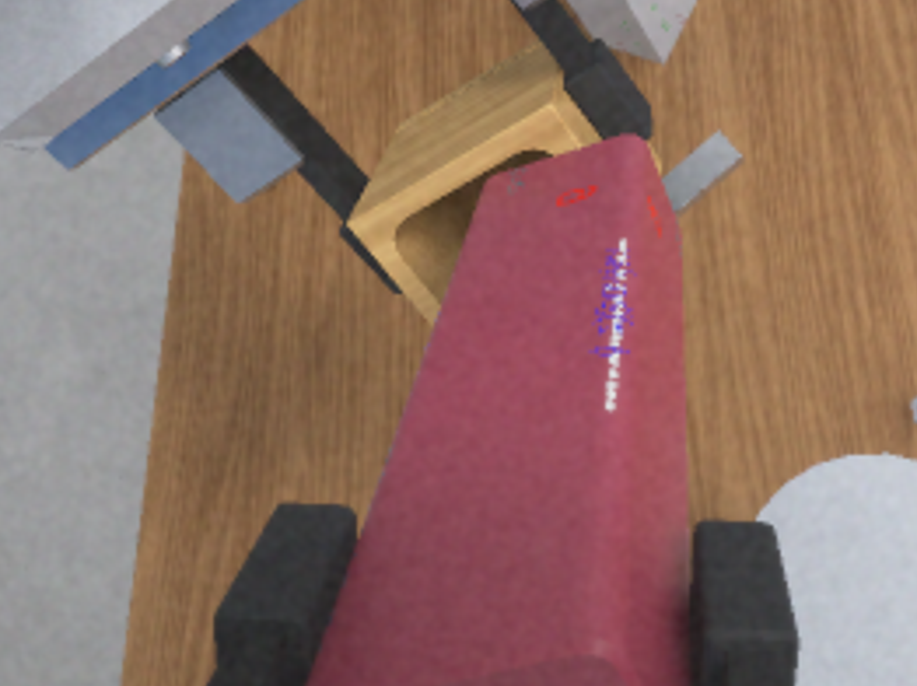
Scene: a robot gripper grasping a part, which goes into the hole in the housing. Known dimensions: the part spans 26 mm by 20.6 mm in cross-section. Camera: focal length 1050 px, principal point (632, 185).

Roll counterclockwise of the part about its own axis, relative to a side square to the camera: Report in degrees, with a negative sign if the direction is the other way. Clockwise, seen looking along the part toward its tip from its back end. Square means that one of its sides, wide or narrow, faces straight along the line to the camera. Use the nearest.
29
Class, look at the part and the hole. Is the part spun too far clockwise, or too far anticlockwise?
clockwise
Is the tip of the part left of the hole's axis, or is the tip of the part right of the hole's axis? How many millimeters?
10 mm right
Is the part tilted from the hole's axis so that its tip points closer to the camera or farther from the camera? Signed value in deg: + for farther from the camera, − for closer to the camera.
-1
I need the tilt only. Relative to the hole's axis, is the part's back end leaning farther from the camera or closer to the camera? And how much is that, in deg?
1° farther
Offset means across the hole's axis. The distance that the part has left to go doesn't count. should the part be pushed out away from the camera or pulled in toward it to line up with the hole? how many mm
pushed out away from the camera, 9 mm
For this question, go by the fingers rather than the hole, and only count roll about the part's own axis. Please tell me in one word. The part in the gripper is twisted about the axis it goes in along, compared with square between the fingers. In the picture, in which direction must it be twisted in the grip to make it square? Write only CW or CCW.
CW
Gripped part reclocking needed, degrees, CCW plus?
-22°
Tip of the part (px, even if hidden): (583, 211)
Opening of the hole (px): (507, 247)
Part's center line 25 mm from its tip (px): (569, 302)
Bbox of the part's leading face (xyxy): [483, 132, 680, 285]
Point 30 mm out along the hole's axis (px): (480, 361)
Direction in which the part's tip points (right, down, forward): [0.03, -0.44, 0.90]
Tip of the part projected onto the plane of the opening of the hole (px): (583, 209)
